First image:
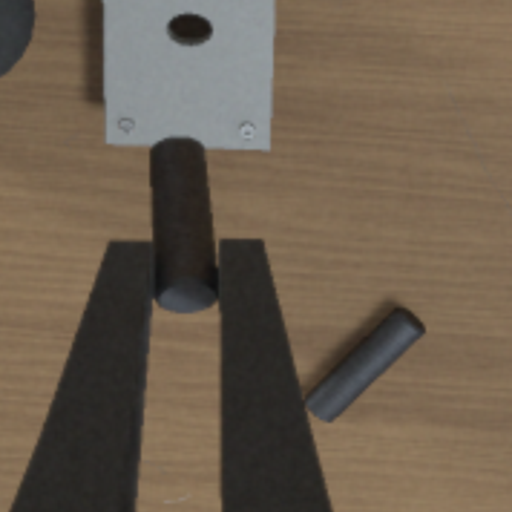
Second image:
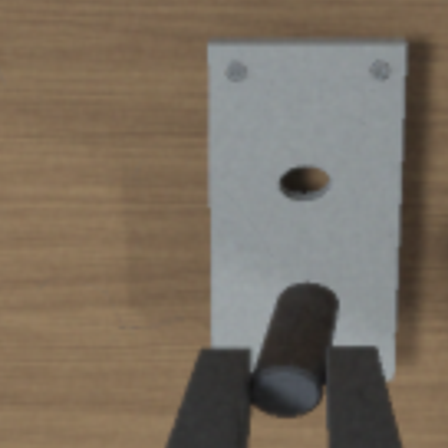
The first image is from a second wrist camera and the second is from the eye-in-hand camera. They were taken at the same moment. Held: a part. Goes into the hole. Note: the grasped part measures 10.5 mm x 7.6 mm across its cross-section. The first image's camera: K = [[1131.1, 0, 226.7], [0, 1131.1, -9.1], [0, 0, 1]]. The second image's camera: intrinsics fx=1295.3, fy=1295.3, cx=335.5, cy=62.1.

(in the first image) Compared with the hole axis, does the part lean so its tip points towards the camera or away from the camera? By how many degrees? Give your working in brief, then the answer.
Tip at (177, 150)
30 mm back along its center line: (185, 260)
If it were straight, that would be at (160, 232)
The difference has a component of 24.2 px away from the camera
At about 5.36 px/mm, that's 24.2 / 5.36 = 4.5 mm
Its rear end leans asin(4.5 / 30) = 9° that way, so its tip points towards the camera
=> 9 deg towards
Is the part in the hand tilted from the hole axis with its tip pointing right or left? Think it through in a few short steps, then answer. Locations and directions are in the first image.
Tip at (177, 150)
30 mm back along its center line: (185, 260)
If it were straight, that would be at (160, 232)
The difference has a component of 29.8 px right
At about 6.12 px/mm, that's 29.8 / 6.12 = 4.9 mm
Its rear end leans asin(4.9 / 30) = 9° that way, so its tip points left
=> left
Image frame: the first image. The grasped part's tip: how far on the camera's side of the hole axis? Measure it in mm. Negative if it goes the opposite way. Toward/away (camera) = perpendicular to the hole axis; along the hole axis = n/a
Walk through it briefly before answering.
The first image: tip at (177, 150), hole at (189, 29)
The second image: tip at (308, 303), hole at (305, 184)
Let g be the gap along the axis, d the offset away from the first image's camera, and s the offset to the right in the first image
s ≈ 2.8 mm
In the first image it looks 22.5 mm out along the axis: 0.35 g + 0.94 d - 0.01 s = 22.5
In the second image it looks 19.6 mm out along the axis: 0.4 g - 0.87 d - 0.27 s = 19.6
Solving: g = 56.9 mm, d = 2.8 mm
=> -2.8
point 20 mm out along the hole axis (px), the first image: (181, 61)
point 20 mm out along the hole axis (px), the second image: (310, 225)
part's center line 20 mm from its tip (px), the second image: (297, 345)
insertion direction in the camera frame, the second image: [-0.07, -0.31, 0.95]
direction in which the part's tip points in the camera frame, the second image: [0.06, -0.14, 0.99]
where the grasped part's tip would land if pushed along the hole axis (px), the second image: (294, 170)
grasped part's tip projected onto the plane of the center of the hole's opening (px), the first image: (198, 43)
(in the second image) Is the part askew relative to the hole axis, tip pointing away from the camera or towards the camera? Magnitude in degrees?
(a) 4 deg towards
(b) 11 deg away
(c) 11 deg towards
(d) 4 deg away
b
